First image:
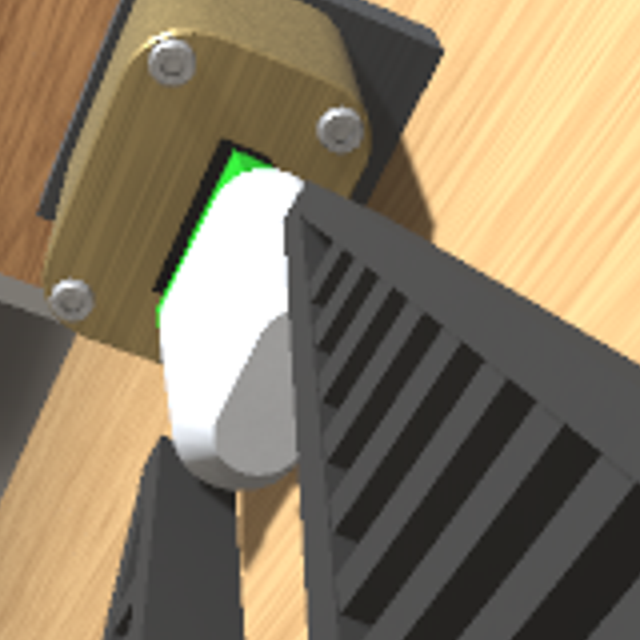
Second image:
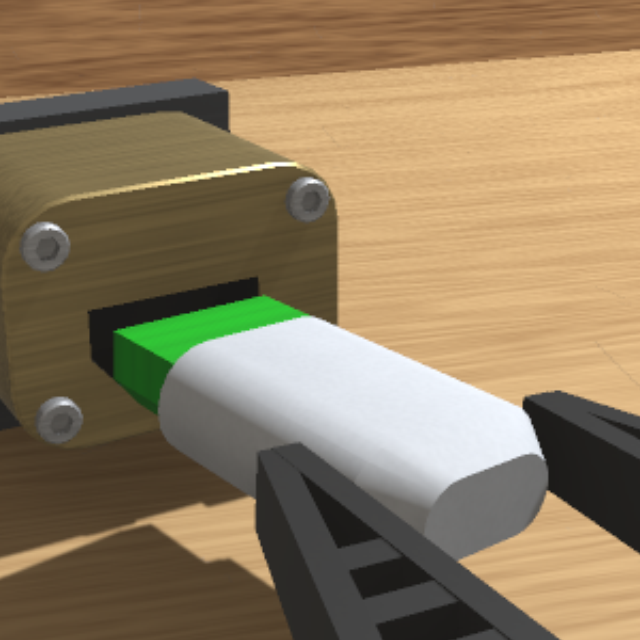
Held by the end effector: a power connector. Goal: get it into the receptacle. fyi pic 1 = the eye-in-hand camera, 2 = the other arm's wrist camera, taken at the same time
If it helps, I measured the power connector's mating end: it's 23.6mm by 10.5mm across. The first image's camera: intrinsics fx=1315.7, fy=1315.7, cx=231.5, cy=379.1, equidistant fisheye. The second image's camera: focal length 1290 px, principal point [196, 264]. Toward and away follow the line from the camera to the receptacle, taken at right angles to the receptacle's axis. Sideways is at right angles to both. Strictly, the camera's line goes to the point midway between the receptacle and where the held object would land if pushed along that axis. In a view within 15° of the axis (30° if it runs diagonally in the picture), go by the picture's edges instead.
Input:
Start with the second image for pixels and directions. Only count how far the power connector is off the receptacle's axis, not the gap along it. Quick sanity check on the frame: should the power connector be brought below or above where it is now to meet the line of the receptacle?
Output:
Above

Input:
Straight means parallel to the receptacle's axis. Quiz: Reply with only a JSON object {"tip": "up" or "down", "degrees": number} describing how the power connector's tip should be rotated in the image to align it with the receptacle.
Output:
{"tip": "up", "degrees": 7}

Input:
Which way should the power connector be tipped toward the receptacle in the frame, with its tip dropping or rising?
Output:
rising

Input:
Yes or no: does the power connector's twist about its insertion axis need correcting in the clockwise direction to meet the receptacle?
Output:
No

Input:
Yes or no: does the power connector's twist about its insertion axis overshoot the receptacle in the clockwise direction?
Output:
Yes

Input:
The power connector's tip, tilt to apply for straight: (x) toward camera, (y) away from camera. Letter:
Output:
y

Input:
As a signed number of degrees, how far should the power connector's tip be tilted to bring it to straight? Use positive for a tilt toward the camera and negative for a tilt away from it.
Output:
-8°

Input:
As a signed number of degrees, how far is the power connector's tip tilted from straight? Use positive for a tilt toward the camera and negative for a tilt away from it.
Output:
+8°

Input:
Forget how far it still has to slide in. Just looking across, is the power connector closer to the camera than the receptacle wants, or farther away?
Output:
farther away

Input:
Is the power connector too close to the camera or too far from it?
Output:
Too far
